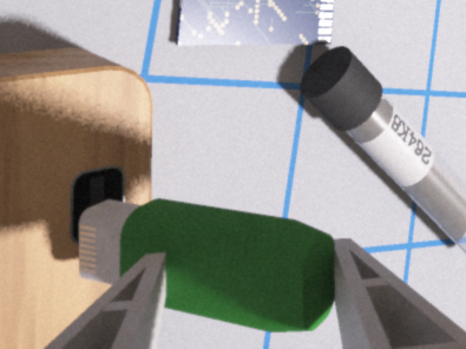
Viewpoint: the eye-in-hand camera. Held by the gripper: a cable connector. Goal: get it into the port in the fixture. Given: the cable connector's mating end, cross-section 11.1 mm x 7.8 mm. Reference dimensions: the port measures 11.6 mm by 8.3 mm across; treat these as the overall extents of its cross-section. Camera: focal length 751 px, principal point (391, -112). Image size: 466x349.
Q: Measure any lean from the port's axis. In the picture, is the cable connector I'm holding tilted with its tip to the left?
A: Yes

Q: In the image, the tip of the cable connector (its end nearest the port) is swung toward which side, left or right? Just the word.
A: left

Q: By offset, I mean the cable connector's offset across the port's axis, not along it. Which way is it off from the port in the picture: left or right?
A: Left

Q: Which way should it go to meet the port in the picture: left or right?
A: Right

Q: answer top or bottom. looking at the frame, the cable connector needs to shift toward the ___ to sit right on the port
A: top

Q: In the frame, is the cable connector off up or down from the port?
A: down

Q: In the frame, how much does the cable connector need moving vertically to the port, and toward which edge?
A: 3.9 mm, toward the top edge
